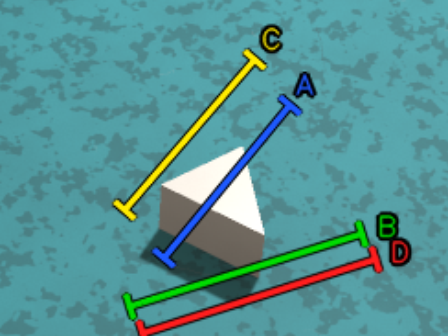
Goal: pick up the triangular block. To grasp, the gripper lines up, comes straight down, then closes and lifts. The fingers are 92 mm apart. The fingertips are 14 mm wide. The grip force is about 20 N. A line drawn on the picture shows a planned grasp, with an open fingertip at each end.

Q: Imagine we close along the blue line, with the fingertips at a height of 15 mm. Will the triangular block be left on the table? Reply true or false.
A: false
